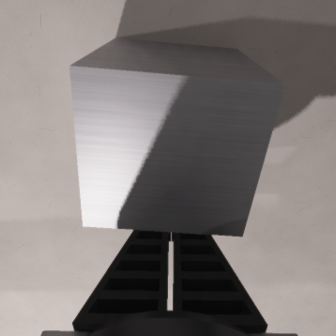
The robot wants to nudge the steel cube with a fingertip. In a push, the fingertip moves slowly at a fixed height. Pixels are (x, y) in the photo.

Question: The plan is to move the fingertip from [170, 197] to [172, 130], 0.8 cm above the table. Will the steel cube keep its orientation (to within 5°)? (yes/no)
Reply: yes
